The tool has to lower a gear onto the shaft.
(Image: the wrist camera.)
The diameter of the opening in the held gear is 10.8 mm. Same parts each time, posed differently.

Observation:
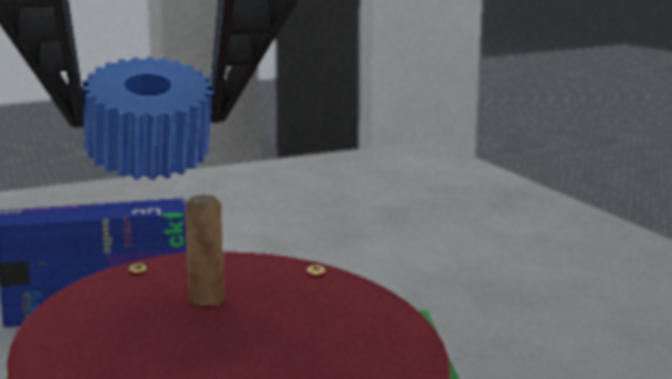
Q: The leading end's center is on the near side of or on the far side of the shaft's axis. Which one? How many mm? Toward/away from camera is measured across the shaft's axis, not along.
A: 0.8 mm to the near side
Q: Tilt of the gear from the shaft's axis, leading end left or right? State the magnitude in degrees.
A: 4° left
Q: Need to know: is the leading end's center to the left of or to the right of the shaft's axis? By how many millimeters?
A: 12.9 mm left
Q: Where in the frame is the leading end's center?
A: (146, 145)
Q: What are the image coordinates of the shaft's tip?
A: (203, 198)

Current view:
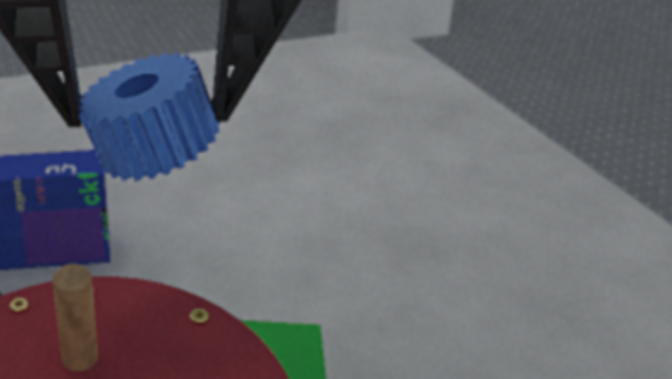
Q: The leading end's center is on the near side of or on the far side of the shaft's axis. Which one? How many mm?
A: 19.1 mm to the far side
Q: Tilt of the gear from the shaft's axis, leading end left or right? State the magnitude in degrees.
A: 18° right
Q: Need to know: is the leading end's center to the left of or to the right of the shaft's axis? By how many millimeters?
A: 22.1 mm right
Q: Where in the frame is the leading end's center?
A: (160, 143)
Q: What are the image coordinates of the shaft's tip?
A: (71, 273)

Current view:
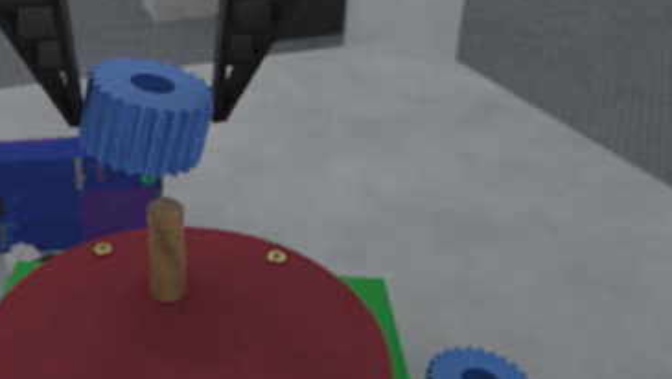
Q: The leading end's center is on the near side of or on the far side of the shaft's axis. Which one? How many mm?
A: 2.1 mm to the far side
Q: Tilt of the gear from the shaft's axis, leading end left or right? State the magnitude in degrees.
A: 13° left
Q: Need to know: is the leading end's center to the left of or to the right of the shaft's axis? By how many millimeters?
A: 5.7 mm left
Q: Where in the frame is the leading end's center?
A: (139, 145)
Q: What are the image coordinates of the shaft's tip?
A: (165, 204)

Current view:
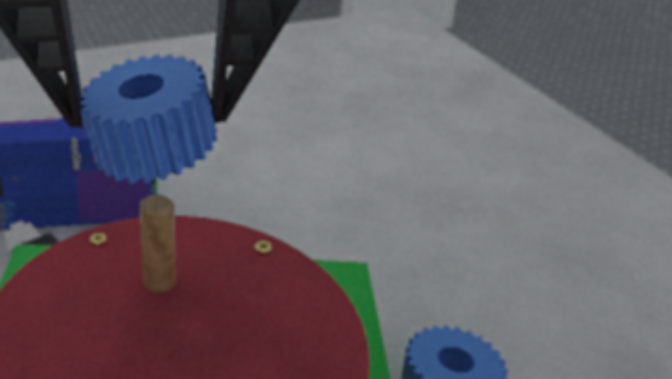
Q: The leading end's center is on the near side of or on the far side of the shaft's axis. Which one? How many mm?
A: 4.1 mm to the near side
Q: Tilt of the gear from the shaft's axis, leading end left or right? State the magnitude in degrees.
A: 11° right
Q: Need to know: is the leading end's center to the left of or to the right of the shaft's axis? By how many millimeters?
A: 0.2 mm right
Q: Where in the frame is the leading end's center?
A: (155, 144)
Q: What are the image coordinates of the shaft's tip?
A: (157, 201)

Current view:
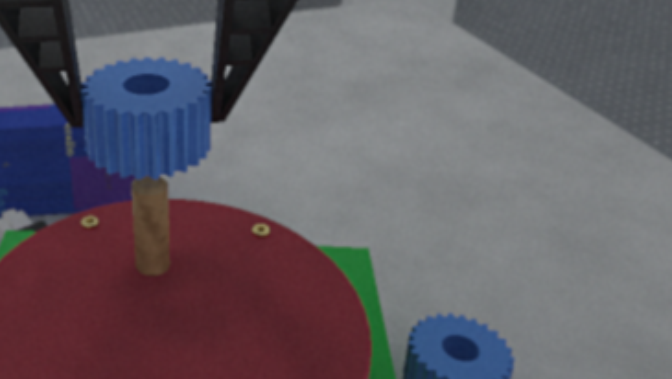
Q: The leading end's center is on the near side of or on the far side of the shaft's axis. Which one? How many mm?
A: 0.0 mm
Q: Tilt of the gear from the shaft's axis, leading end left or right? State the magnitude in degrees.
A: 0°
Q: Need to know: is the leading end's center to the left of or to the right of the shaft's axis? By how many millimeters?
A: 0.0 mm
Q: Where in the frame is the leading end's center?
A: (148, 145)
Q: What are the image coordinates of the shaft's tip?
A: (149, 180)

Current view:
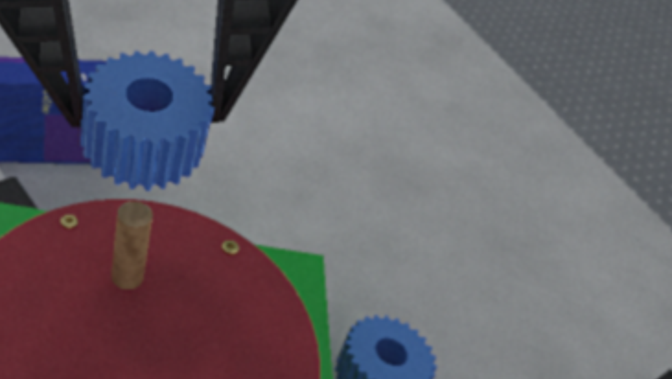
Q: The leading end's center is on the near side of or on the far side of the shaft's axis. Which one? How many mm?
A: 2.4 mm to the far side
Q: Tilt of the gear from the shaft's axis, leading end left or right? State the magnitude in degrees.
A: 1° left
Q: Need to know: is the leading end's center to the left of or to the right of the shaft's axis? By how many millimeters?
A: 0.3 mm left
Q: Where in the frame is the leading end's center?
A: (142, 141)
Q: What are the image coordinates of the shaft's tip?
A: (135, 210)

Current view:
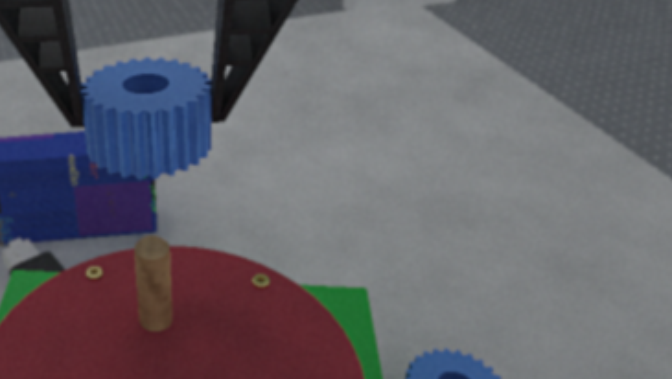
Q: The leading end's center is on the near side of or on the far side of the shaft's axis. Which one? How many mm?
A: 3.6 mm to the far side
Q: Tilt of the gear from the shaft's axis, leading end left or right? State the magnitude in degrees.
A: 0°
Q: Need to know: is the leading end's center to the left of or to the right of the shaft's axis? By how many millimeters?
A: 0.6 mm right
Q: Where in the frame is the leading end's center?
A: (149, 145)
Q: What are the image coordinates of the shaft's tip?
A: (151, 243)

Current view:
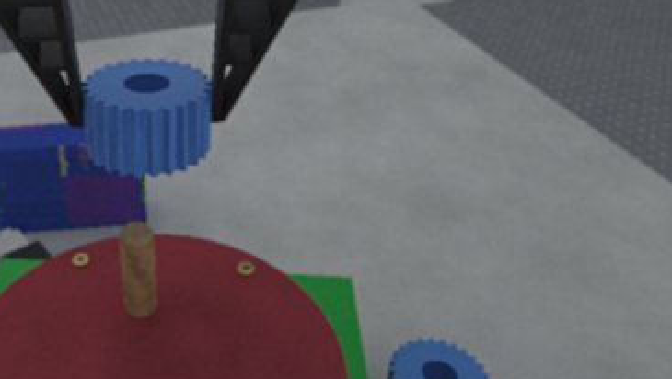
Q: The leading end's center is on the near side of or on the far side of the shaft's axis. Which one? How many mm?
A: 0.4 mm to the far side
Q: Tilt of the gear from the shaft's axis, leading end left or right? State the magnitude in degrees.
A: 1° left
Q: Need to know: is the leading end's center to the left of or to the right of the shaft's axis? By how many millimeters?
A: 3.8 mm right
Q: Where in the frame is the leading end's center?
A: (147, 145)
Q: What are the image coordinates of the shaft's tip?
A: (136, 229)
